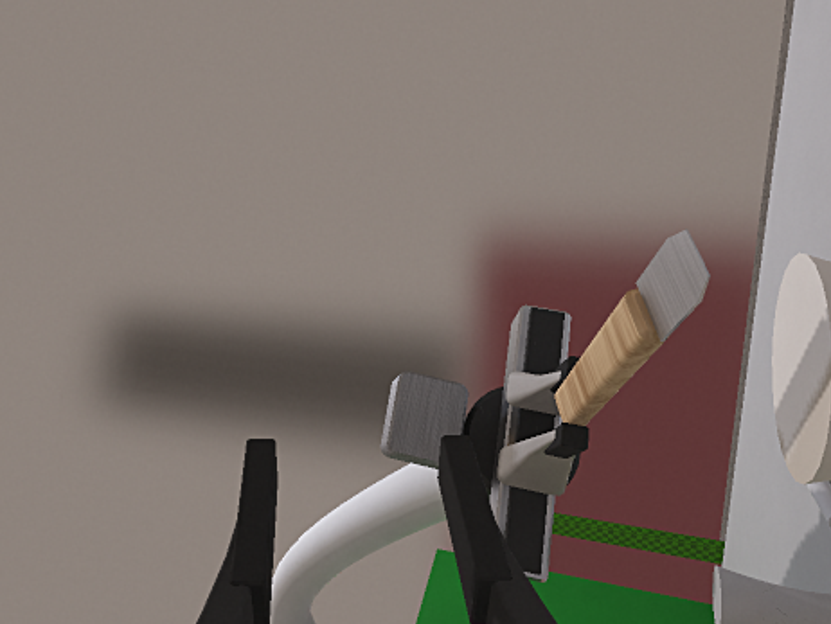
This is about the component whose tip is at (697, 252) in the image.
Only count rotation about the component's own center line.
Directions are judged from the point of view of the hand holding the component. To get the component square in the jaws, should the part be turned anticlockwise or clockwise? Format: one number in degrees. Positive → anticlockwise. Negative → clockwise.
+21
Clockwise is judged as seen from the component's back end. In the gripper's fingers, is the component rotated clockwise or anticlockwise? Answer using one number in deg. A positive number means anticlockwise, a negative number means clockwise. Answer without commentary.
-21
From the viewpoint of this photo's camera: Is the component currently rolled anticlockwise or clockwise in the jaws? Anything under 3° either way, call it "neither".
Anticlockwise
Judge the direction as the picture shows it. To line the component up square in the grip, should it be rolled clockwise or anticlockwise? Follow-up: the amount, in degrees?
21° clockwise
